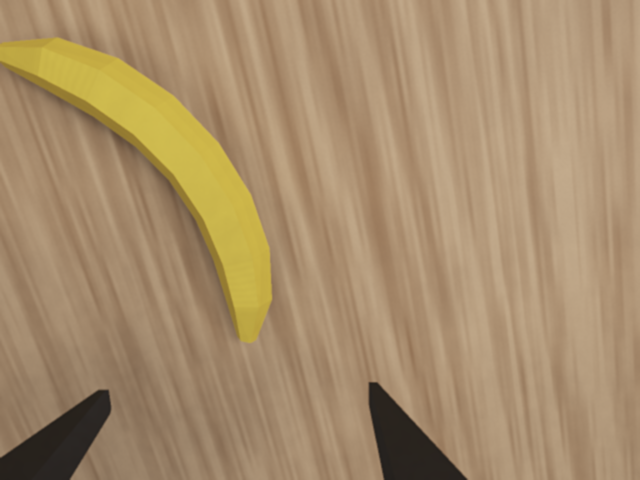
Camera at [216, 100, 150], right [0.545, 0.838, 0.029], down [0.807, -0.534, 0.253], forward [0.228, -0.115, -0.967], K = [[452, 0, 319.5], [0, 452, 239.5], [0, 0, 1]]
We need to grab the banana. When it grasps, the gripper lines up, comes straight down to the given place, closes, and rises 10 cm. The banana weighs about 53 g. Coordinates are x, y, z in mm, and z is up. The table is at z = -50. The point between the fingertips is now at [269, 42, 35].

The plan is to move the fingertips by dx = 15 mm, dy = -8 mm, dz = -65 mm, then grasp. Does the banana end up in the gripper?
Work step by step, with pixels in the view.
Open fingertips: [181, 344] and [351, 340]
Their height above the table: 20 mm
Way in: clear.
Between the pads: nothing. They close 8 mm short of it.
Answer: No

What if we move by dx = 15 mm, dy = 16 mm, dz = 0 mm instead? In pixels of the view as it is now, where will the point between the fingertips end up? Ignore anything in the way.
[317, 406]

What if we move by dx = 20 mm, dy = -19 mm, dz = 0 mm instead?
[227, 474]
